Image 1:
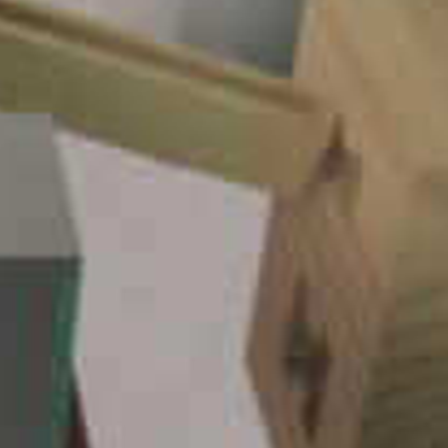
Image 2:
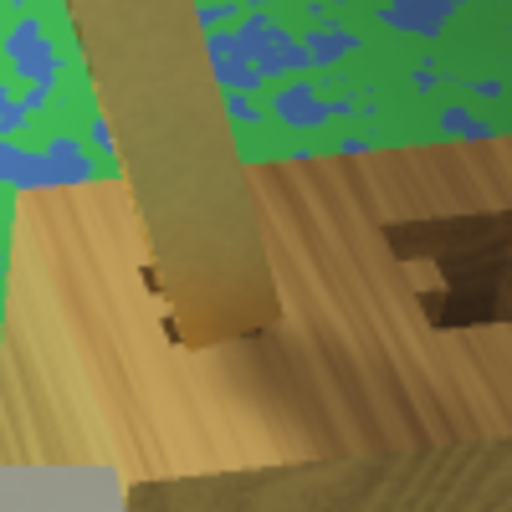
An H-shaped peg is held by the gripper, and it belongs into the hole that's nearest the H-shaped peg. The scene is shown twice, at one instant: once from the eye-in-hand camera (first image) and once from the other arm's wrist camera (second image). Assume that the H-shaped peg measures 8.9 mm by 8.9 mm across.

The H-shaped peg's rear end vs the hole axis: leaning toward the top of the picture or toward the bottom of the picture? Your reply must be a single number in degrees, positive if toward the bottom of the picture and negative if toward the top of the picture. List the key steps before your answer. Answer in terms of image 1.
Leading end at (303, 143)
30 mm back along its center line: (41, 63)
If it were straight, that would be at (18, 139)
The difference has a component of 74.6 px toward the top of the picture
At about 9.71 px/mm, that's 74.6 / 9.71 = 7.7 mm
Its rear end leans asin(7.7 / 30) = 15° that way, so its leading end points toward the bottom of the picture
Answer: -15
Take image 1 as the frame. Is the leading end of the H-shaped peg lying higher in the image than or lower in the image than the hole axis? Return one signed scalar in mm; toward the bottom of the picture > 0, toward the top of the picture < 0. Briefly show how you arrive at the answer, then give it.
Leading end at (303, 143), hole at (342, 170)
Gap along the axis ≈ 3.2 mm
Pushed straight in, it lands at (333, 144)
Its miss has a component of 25.7 px toward the top of the picture
Scale that way ≈ 9.73 px/mm
Offset = 25.7 / 9.73 = 2.6 mm
Answer: -2.6
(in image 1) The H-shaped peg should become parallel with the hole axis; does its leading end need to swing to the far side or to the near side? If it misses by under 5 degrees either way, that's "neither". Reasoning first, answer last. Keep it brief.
If it were straight, the H-shaped peg would be seen about 74° from end-on
It's seen about 62° from end-on
Its rear end leans 74 - 62 = 12° to the near side, so its leading end points to the far side
Answer: near side
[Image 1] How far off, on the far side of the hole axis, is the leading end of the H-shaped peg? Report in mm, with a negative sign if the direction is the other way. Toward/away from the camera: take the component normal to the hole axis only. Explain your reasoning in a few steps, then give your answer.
Image 1: leading end at (303, 143), hole at (342, 170)
Image 2: leading end at (221, 304), hole at (208, 299)
Let g be the gap along the axis, d the offset away from image 1's camera, and s the offset downward in image 1
s ≈ -2.6 mm
In image 1 it looks 3.9 mm out along the axis: 0.95 g + 0.3 d = 3.9
In image 2 it looks 1.2 mm across the axis (right is positive): 0.86 d + 0.51 s = 1.2
Solving: g = 3.2 mm, d = 2.9 mm
Answer: +2.9
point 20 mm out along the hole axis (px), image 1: (148, 166)
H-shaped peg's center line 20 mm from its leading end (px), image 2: (172, 145)
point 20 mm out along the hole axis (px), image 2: (238, 128)
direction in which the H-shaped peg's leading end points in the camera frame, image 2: [0.33, 0.68, 0.65]
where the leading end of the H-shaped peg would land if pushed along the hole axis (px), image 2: (216, 330)
